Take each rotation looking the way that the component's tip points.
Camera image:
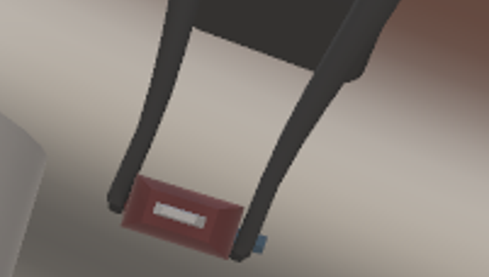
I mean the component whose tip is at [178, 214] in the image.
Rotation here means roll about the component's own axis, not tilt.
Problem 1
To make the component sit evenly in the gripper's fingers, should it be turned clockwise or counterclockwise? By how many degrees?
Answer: counterclockwise, 5 degrees
